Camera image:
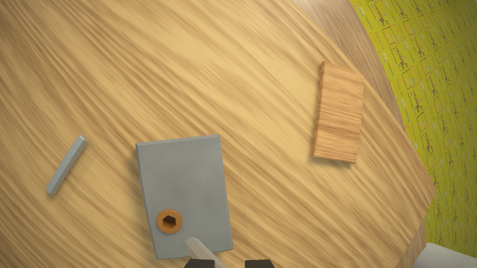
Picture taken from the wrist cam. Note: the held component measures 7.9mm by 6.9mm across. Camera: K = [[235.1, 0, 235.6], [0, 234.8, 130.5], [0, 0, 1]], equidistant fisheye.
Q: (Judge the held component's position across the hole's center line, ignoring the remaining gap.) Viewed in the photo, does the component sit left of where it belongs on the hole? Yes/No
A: No

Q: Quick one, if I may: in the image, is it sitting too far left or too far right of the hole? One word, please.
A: right

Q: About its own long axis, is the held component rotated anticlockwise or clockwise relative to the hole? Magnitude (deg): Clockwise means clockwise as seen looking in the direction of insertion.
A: 6° clockwise

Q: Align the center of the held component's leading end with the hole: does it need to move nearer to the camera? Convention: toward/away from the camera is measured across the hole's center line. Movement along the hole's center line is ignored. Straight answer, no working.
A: Yes

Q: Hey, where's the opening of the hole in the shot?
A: (169, 222)

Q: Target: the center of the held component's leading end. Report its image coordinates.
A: (191, 243)

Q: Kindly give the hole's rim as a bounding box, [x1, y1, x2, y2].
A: [162, 215, 176, 228]

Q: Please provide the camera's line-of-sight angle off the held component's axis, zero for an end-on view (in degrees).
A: 28

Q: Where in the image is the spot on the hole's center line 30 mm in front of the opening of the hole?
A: (166, 244)

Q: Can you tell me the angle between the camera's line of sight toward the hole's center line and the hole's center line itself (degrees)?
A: 21

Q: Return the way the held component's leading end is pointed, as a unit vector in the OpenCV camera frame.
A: [-0.48, 0.06, 0.88]

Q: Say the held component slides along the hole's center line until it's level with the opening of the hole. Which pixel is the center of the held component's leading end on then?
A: (189, 225)

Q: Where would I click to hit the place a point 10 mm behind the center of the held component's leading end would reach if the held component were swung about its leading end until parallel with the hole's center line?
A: (192, 252)
